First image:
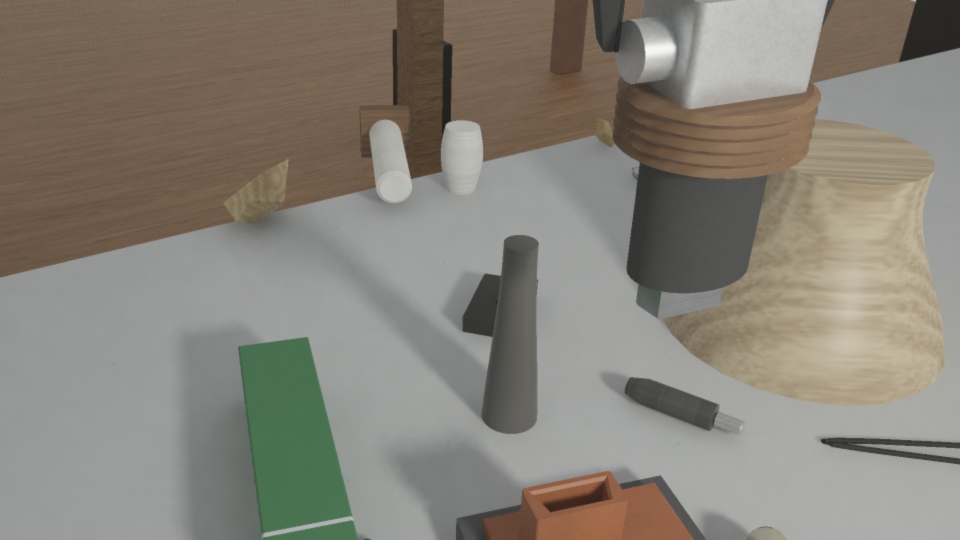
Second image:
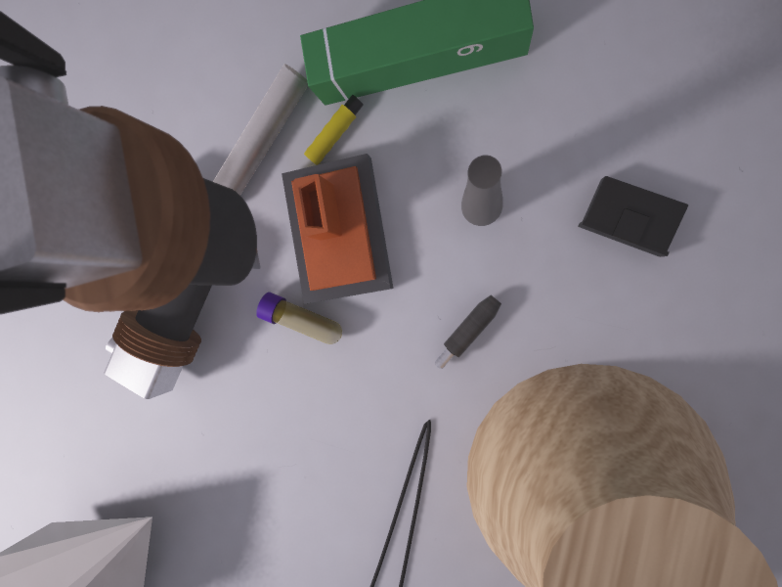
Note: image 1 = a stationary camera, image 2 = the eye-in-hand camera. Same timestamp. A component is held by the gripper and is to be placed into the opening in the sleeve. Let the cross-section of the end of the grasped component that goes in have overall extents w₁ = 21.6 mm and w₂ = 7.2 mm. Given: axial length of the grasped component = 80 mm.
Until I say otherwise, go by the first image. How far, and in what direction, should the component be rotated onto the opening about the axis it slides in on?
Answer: 3 degrees clockwise

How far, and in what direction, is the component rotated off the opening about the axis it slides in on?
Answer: 3 degrees counterclockwise

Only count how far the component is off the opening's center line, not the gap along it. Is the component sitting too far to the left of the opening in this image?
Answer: No

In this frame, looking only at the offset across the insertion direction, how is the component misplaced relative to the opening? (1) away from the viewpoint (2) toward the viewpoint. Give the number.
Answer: 1

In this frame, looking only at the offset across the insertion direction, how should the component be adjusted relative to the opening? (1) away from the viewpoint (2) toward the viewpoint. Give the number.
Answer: 2

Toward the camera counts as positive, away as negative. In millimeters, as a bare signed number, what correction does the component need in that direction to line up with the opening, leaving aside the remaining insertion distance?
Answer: 8.2

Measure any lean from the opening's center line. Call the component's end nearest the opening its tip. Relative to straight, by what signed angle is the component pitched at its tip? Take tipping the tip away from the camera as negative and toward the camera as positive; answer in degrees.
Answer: -4°

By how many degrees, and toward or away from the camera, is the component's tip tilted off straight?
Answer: 4 degrees, away from the camera.
